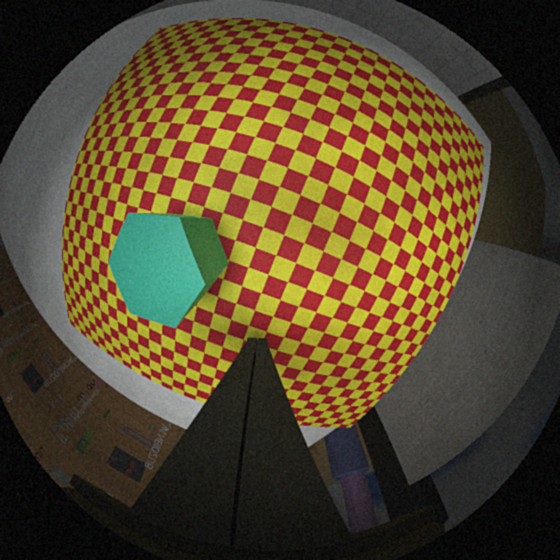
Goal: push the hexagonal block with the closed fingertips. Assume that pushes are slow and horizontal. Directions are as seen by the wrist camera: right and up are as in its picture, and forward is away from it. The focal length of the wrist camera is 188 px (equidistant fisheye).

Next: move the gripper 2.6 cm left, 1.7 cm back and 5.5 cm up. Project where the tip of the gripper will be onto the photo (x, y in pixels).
[207, 259]

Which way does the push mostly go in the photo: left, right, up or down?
up

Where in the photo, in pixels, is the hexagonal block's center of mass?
[169, 262]

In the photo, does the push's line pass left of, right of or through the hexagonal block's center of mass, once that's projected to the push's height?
Right of it

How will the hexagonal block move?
It slides, and turns counterclockwise by about 25° (seen from above).
